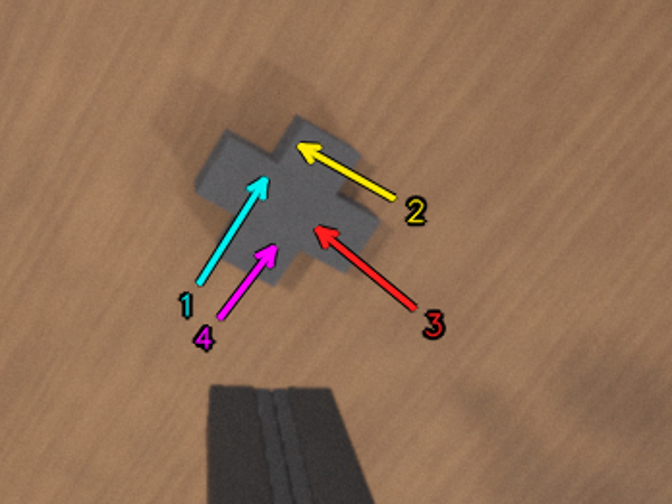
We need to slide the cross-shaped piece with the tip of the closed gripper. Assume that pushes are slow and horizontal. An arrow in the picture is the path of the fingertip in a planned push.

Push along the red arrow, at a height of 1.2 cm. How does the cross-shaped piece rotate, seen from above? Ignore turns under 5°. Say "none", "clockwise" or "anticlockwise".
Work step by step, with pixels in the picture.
The push goes from (413, 307) to (318, 229).
In the picture, it goes mostly left.
The center of mass is at (285, 200).
The push's line passes through the center of mass.
Pushing left, through the center of mass, slides it with almost no turn.
Answer: none
